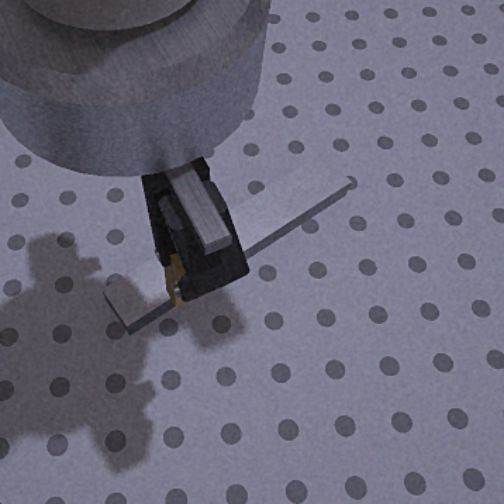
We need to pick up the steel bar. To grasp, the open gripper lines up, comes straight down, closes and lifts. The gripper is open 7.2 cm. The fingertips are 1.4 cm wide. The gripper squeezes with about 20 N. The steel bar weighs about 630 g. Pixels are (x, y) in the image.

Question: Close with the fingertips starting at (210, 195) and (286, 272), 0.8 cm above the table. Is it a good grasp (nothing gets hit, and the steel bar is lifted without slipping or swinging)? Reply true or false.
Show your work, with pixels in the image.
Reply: Way in: clear.
The fingers overlap it by 0.9 cm from their tips.
Width at the pads: 2.8 cm
Once gripped, the pads press on it about 5° from head-on.
Weight: about 630 g
Center of mass: (231, 239), 1.1 cm horizontally from the middle of where it's gripped
The pads can hold that.
Answer: true
